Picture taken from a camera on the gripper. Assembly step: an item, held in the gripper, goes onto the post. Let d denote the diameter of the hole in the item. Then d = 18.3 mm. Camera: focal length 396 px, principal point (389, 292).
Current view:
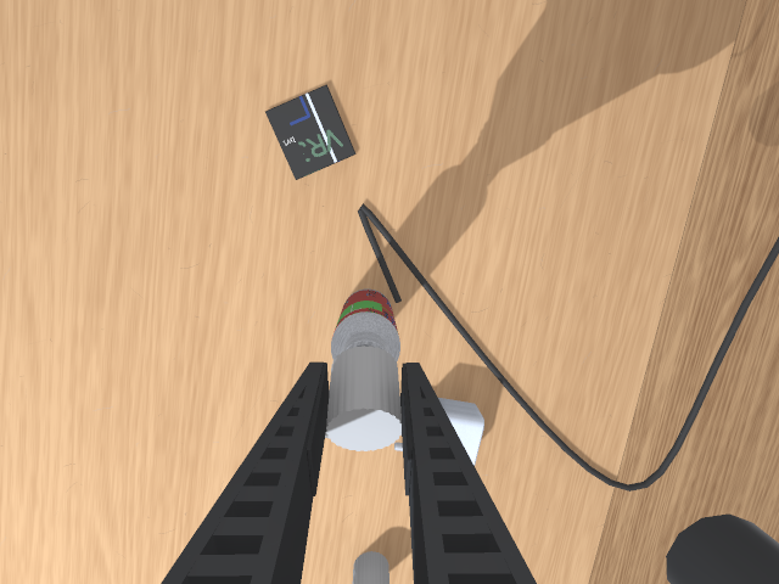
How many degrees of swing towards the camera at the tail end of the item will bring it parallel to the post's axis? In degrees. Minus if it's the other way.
30
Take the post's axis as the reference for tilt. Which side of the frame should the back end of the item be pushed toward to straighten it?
Left
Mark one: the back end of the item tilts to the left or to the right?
right
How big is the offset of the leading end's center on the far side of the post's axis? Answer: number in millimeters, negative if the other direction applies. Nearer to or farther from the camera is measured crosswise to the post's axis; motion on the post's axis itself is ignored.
-1
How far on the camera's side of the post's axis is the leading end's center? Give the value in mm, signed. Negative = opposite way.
1
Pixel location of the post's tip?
(365, 363)
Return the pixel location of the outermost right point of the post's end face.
(389, 364)
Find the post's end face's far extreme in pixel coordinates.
(363, 386)
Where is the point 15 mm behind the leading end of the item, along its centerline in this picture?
(364, 407)
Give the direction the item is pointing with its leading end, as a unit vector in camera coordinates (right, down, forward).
[-0.05, -0.63, 0.78]
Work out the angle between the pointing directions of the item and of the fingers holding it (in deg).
10
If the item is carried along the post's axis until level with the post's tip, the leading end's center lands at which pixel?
(365, 361)
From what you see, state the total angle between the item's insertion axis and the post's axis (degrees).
30
